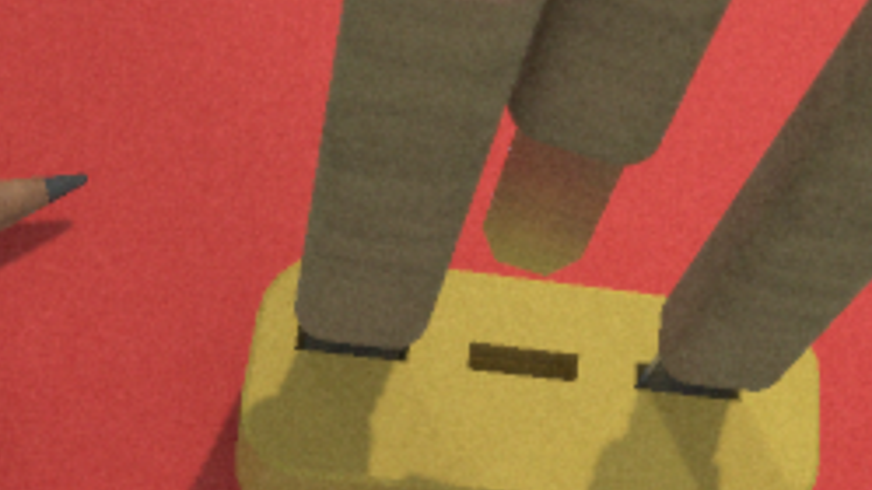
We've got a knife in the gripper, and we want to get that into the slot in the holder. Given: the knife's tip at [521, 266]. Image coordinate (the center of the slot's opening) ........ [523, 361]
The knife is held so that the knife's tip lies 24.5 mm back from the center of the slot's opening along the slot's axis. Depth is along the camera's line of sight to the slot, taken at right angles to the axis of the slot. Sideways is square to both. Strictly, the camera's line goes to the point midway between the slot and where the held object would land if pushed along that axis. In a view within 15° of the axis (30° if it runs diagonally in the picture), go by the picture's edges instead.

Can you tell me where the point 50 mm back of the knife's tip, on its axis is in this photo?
[609, 52]
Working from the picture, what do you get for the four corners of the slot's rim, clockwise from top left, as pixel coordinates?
[470, 341], [578, 354], [576, 382], [467, 369]
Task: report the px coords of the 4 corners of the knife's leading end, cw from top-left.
[496, 255], [548, 271], [546, 276], [495, 260]
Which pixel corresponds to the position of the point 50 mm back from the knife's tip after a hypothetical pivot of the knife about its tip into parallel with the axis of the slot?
[606, 77]
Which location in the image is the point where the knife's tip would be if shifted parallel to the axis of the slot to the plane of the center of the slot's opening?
[491, 333]
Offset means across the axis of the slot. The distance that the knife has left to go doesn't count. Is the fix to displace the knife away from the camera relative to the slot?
No
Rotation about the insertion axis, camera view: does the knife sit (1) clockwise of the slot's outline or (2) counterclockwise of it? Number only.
1
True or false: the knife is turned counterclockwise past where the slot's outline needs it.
False
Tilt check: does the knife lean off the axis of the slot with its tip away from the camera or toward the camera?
toward
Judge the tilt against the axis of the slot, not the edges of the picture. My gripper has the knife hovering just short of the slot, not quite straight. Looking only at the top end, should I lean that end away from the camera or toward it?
Toward the camera.
